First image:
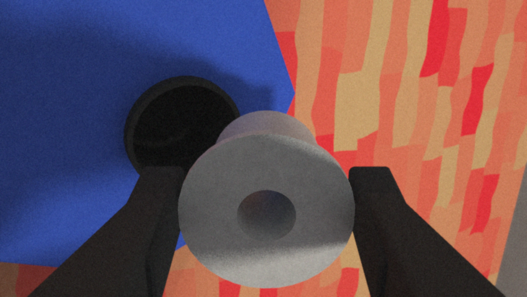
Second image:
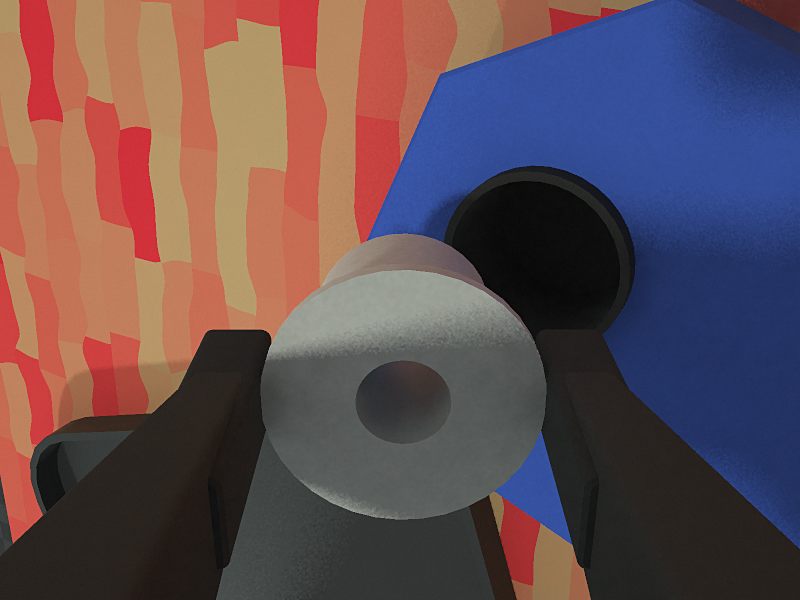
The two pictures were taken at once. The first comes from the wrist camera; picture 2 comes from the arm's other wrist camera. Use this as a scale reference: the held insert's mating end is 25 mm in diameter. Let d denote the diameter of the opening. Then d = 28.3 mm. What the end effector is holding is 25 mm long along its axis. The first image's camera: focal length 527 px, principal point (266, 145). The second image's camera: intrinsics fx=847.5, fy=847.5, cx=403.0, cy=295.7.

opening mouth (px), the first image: (187, 137)
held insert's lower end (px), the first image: (266, 161)
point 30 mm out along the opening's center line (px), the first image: (229, 187)
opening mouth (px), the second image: (531, 266)
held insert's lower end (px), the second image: (403, 315)
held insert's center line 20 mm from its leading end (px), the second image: (403, 383)
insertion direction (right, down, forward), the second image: [0.43, -0.35, 0.83]
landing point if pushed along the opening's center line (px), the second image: (464, 263)
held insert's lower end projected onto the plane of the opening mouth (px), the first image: (228, 126)
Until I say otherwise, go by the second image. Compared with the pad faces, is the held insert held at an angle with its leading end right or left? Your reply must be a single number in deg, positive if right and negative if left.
0
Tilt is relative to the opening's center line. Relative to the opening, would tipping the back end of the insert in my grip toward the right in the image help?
No
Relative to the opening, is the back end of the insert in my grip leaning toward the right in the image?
Yes
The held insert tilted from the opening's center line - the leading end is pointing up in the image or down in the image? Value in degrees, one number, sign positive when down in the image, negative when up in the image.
-1
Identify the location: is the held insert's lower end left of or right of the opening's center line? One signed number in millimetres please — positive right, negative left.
-11.7
